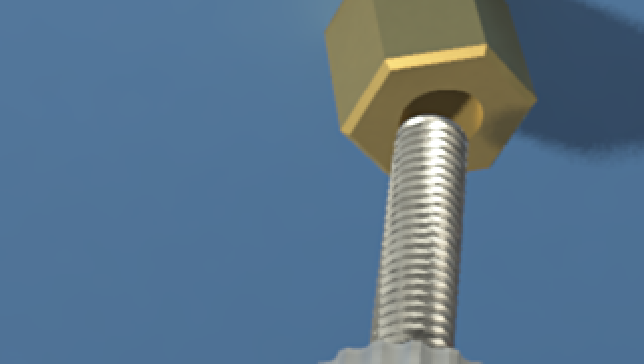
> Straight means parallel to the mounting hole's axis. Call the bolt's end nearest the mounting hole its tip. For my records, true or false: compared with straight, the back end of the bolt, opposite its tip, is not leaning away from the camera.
True
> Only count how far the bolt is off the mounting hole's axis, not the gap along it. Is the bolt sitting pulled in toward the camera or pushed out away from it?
Pulled in toward the camera, 2.4 mm.
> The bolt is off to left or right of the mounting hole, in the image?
Left
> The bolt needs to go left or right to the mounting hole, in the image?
Right
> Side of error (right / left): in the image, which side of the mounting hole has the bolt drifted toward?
Left
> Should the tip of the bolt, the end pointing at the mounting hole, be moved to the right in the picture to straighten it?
No
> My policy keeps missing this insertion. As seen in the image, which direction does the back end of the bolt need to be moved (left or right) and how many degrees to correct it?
Right, 12.9 degrees
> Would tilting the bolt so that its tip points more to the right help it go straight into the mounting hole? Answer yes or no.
no
